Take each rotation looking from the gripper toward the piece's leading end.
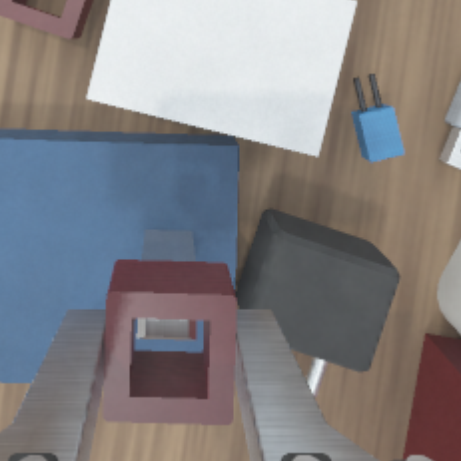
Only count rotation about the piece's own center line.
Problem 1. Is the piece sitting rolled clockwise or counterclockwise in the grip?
Clockwise
